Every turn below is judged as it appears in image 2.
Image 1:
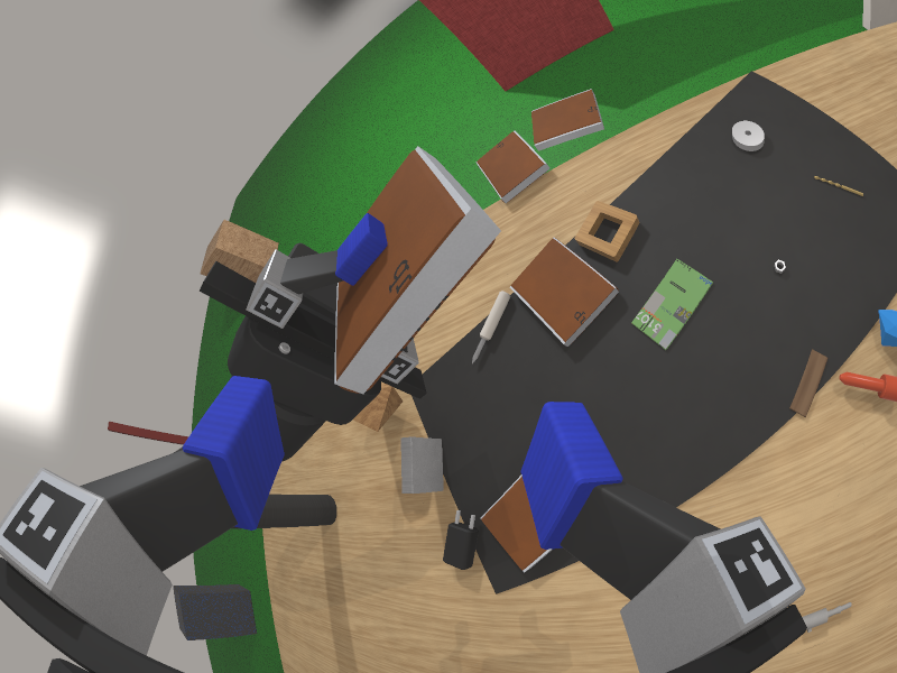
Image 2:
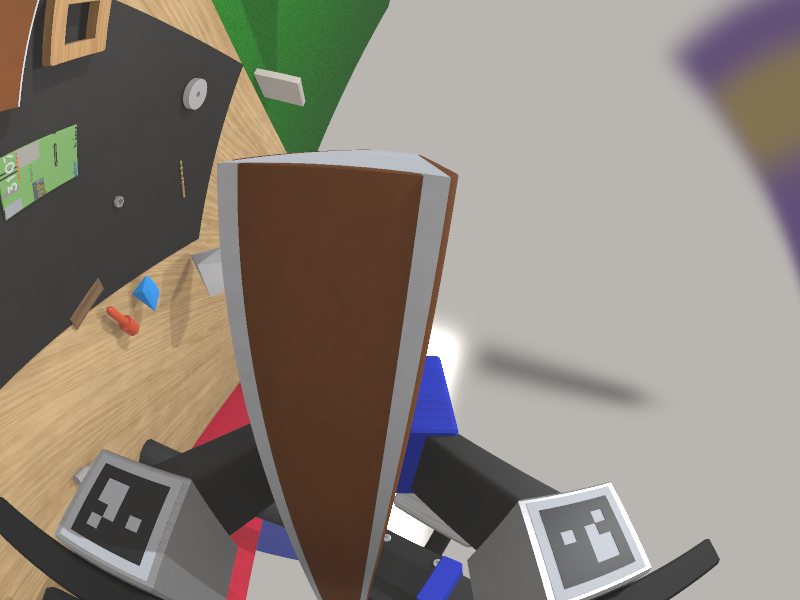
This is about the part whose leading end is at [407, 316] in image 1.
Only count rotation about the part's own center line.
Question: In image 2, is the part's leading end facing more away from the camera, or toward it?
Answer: Away
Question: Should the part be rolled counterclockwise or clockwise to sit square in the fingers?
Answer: Counterclockwise
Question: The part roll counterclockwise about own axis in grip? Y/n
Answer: No
